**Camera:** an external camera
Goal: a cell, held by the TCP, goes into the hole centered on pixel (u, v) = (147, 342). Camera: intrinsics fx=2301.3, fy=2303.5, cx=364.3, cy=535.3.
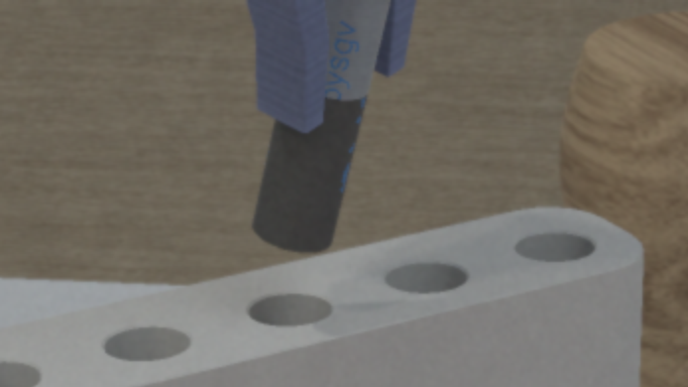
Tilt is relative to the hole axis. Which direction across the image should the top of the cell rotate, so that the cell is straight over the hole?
Left
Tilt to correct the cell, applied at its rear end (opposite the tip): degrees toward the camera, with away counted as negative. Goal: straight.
-4°
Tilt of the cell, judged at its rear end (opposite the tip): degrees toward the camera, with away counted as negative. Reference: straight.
4°
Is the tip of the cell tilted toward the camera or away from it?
away
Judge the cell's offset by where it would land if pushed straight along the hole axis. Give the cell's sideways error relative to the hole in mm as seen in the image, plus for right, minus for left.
+26 mm
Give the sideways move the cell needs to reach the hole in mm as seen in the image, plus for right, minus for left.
-26 mm
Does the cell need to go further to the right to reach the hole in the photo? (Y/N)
N
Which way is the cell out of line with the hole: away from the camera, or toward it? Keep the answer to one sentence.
It is out of line away from the camera.
